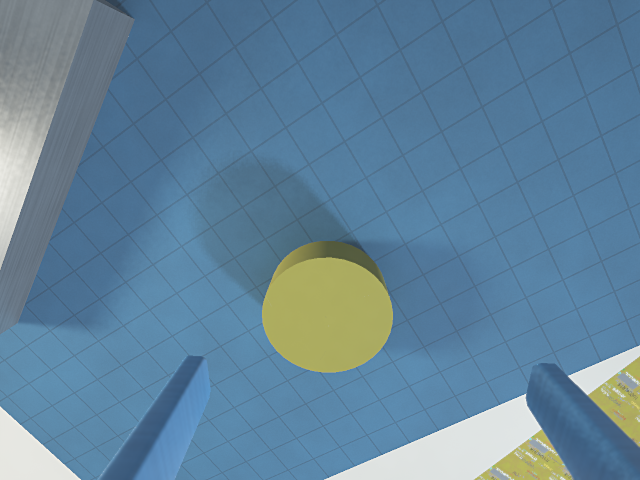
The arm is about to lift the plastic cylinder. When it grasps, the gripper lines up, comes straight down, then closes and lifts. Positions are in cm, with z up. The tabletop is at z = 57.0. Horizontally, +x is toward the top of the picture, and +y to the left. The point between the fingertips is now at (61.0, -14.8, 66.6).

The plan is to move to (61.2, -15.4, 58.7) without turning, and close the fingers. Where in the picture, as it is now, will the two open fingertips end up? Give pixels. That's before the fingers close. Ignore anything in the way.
(270, 265) and (458, 267)

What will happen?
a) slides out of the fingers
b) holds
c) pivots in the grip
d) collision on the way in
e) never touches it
a
